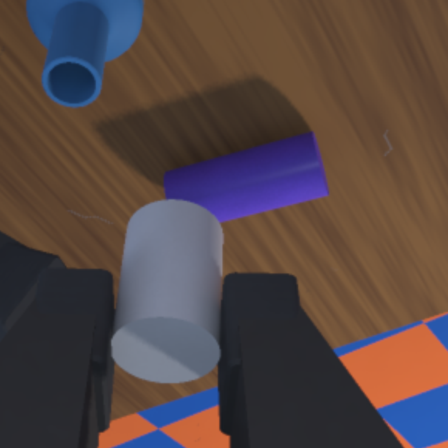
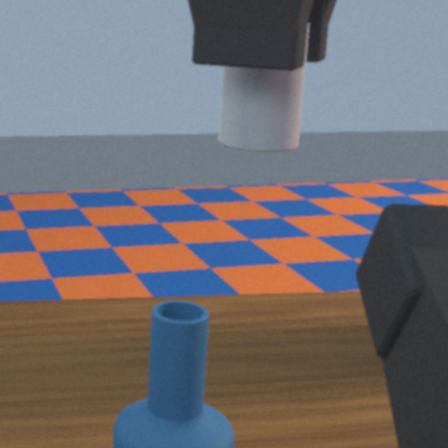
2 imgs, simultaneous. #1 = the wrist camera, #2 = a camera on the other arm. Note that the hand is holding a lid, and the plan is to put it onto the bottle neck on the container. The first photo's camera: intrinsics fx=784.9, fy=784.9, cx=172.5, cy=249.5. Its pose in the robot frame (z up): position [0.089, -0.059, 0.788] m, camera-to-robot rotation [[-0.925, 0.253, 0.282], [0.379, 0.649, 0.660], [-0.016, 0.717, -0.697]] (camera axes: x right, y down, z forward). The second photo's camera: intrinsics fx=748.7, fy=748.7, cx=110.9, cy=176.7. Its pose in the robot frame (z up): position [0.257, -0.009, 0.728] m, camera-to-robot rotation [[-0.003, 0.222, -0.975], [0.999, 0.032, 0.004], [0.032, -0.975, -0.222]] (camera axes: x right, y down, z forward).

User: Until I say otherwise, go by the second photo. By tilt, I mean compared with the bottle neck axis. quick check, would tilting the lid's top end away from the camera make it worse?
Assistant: no
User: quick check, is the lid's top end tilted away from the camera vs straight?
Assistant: no
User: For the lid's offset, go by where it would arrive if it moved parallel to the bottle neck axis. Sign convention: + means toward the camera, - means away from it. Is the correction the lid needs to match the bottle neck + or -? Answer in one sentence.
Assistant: The correction is +.
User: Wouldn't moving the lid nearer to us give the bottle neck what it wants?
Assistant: Yes
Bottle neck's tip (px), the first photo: (71, 83)
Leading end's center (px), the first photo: (174, 233)
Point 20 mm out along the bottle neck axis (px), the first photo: (57, 158)
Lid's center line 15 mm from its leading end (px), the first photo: (168, 310)
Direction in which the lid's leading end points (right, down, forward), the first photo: [0.06, -0.72, 0.69]
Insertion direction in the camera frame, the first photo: [0.02, -0.72, 0.70]
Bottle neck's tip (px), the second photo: (180, 311)
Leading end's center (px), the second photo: (257, 143)
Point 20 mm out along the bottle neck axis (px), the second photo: (186, 200)
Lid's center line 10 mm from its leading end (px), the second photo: (261, 89)
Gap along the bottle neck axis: 27.8 mm
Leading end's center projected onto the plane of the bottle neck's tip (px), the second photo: (247, 285)
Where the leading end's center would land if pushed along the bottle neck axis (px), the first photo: (177, 122)
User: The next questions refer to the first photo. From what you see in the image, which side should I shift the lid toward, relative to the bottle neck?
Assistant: The left
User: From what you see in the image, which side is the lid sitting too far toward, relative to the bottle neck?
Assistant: The right
